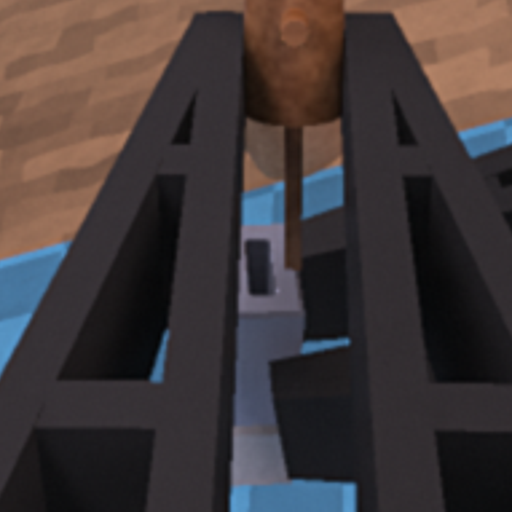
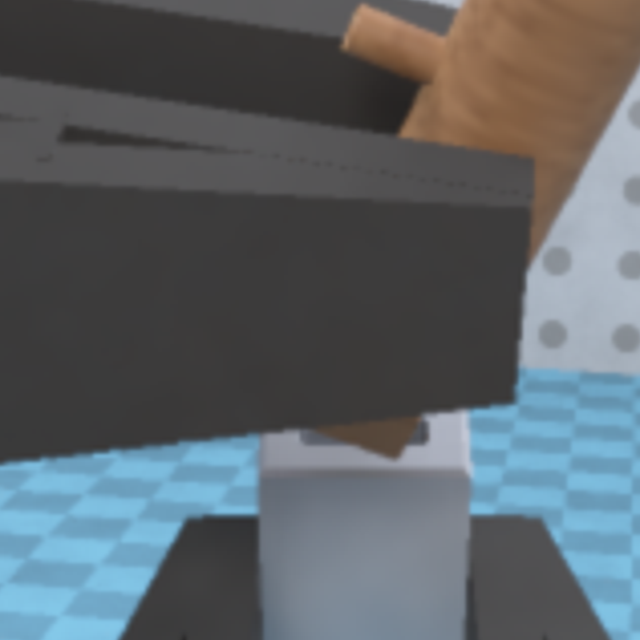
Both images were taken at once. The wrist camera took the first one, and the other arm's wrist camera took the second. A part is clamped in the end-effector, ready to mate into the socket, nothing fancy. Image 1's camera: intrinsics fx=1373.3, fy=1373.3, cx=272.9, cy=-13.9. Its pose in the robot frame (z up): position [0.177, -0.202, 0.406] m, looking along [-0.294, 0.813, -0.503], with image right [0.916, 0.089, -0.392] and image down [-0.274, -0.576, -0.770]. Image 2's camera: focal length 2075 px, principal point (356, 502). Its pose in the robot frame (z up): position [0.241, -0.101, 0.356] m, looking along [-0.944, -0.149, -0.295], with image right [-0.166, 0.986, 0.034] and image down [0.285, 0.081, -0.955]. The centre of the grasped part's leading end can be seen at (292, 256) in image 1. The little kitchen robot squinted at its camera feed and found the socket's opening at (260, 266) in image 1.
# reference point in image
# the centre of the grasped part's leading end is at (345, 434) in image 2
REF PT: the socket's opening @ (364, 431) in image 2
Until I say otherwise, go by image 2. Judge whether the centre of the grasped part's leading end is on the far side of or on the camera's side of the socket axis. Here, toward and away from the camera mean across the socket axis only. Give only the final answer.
camera's side
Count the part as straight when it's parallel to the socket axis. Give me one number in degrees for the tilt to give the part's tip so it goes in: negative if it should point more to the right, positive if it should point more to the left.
-22°
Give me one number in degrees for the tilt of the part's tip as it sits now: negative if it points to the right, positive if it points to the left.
+22°
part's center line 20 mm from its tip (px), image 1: (293, 33)
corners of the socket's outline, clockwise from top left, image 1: (244, 239), (270, 238), (276, 295), (249, 296)
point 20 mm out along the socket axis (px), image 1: (268, 86)
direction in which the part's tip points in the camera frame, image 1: [0.00, 0.98, 0.20]
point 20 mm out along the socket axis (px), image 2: (365, 113)
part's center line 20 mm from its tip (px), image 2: (501, 130)
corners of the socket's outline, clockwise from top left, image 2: (300, 417), (427, 417), (428, 445), (299, 445)
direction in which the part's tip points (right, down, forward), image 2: [-0.37, 0.69, 0.62]
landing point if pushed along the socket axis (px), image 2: (345, 464)
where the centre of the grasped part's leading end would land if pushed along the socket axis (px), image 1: (291, 273)
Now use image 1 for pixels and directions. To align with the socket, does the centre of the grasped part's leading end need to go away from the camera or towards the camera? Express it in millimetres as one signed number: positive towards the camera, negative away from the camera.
-0.6
